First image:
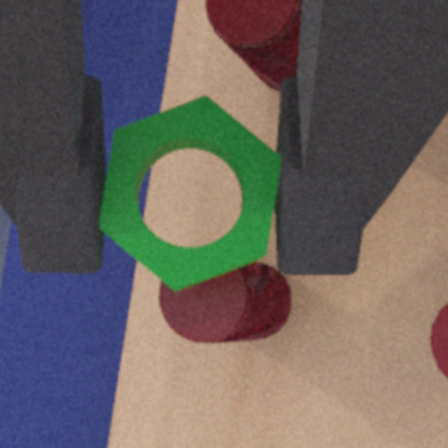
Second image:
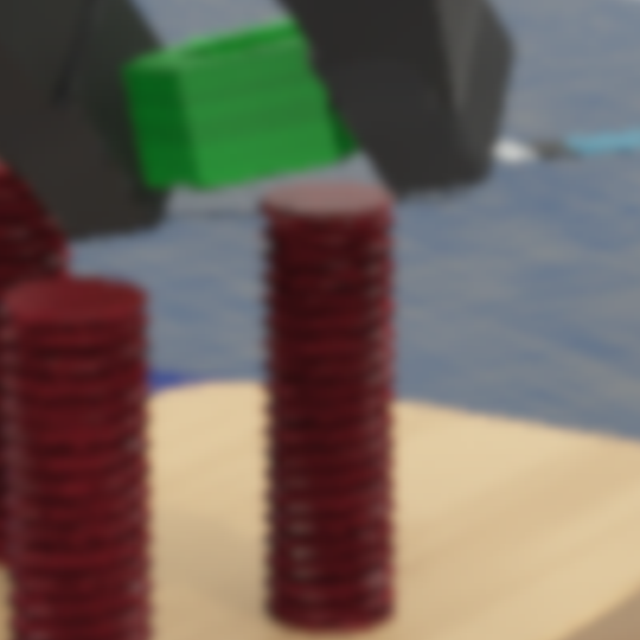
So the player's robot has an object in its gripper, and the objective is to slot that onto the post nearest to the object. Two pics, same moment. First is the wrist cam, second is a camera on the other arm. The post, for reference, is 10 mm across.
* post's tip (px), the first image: [203, 296]
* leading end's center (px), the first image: [190, 200]
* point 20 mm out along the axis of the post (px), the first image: [156, 292]
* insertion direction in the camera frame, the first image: [0.23, 0.01, 0.97]
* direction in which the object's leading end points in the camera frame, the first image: [0.01, 0.01, 1.00]
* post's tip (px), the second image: [326, 196]
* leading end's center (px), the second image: [277, 160]
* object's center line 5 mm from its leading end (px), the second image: [262, 89]
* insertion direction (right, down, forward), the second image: [0.01, 0.99, 0.10]
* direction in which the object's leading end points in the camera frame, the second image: [0.21, 0.98, 0.02]
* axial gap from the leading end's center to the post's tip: 5 mm
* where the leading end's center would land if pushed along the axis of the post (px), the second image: [278, 227]
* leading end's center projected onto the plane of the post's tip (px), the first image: [200, 204]

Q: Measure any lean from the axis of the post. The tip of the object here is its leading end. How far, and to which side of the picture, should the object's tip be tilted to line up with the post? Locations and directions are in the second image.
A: 11.6° to the left

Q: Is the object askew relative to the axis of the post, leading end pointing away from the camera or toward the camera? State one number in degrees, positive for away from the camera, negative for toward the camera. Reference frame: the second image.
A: -4.8

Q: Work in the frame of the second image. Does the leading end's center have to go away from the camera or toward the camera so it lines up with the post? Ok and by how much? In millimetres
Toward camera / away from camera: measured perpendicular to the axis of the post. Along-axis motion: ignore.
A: 9 mm away

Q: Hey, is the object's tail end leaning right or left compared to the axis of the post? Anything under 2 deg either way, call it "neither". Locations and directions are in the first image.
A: right

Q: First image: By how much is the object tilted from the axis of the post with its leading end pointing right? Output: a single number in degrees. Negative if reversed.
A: -12.5
